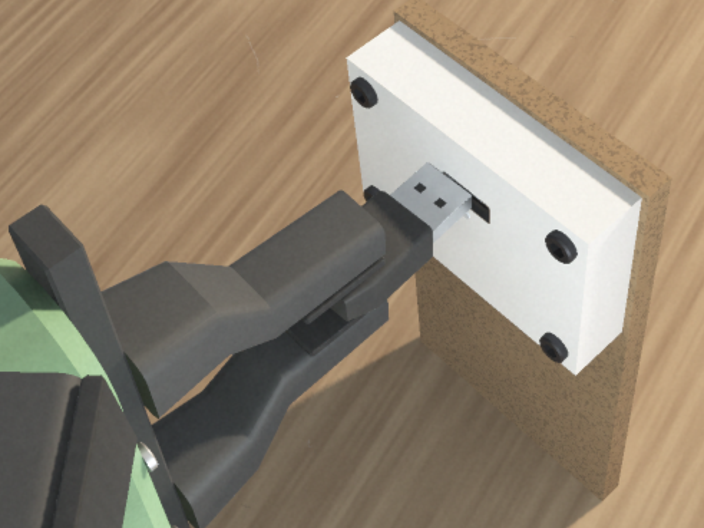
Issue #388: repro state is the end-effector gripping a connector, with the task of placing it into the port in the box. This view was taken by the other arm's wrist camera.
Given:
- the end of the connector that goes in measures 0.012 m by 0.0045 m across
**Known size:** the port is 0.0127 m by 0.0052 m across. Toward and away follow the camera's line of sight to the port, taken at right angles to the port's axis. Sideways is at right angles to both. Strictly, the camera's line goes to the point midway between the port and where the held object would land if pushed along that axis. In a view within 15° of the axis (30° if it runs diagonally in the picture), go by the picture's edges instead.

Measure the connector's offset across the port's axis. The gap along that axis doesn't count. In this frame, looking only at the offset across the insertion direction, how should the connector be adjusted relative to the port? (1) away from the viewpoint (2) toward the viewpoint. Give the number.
2
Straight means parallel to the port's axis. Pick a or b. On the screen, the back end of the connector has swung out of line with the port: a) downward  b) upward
a
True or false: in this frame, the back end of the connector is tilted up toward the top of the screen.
False
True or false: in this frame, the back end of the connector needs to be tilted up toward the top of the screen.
True
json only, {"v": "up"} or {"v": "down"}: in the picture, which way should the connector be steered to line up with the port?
{"v": "down"}
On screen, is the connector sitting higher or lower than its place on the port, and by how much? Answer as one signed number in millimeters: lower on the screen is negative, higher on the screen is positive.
+4 mm
